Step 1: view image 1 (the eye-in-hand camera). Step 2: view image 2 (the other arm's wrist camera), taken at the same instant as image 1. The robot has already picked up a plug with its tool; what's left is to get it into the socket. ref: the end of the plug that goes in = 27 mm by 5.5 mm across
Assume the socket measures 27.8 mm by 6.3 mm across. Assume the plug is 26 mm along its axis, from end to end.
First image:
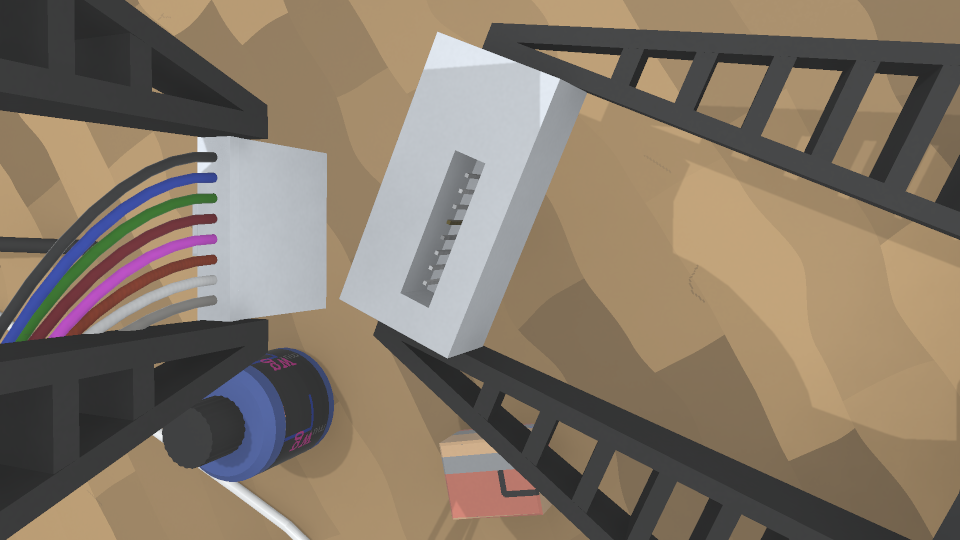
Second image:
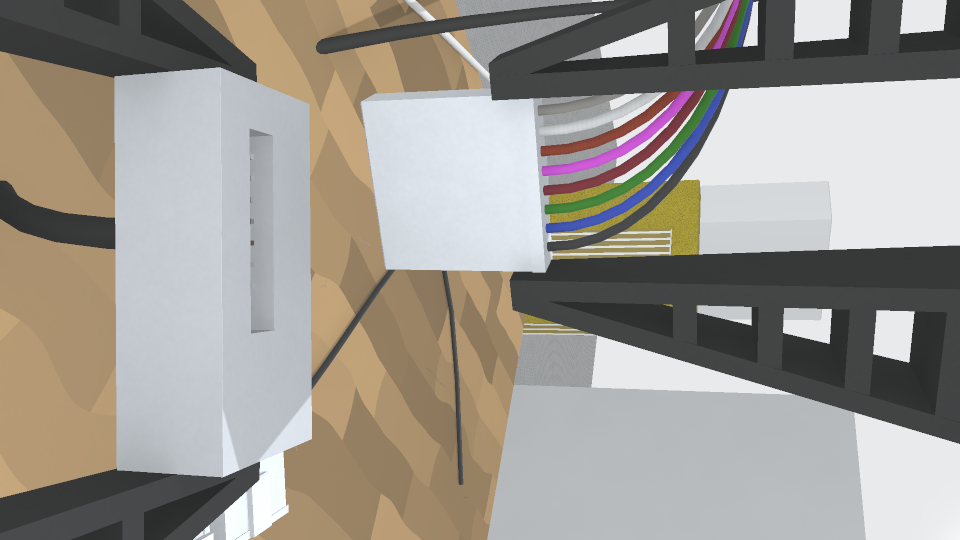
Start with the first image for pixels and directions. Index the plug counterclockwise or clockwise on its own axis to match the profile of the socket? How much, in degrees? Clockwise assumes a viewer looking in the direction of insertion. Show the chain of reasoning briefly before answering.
Across its leading end, its midline runs from (313, 307) to (314, 154)
Matched to the socket, that would run from (288, 300) to (340, 159)
So it's rolled about 23° counterclockwise
Final answer: 23 degrees clockwise
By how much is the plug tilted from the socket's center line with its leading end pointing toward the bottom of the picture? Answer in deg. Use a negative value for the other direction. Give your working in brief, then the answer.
Leading end at (314, 230)
20 mm back along its center line: (240, 229)
If it were straight, that would be at (239, 231)
The difference has a component of 2.3 px toward the top of the picture
At about 6.49 px/mm, that's 2.3 / 6.49 = 0.4 mm
Its rear end leans asin(0.4 / 20) = 1° that way, so its leading end points toward the bottom of the picture
Final answer: 1
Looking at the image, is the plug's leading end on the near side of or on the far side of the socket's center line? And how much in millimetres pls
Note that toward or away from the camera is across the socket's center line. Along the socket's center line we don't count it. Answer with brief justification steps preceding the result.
The first image: leading end at (314, 230), socket at (441, 230)
The second image: leading end at (378, 183), socket at (262, 231)
Let g be the gap along the axis, d the offset away from the first image's camera, and s the offset downward in the first image
s ≈ -0.1 mm
In the first image it looks 22.5 mm out along the axis: 0.44 g + 0.9 d = 22.5
In the second image it looks 18.0 mm out along the axis: 0.87 g + 0.47 d - 0.18 s = 18.0
Solving: g = 9.7 mm, d = 20.2 mm
Final answer: 20.2 mm to the far side
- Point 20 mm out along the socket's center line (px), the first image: (385, 230)
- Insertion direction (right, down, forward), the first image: [0.41, -0.04, 0.91]
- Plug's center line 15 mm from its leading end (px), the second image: (470, 182)
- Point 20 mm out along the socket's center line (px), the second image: (397, 228)
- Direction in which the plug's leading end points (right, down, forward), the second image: [-0.96, -0.01, 0.28]
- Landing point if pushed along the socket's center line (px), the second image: (321, 185)
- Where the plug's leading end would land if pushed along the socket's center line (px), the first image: (344, 230)
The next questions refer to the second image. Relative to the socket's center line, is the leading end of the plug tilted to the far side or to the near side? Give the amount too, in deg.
1 degree to the far side
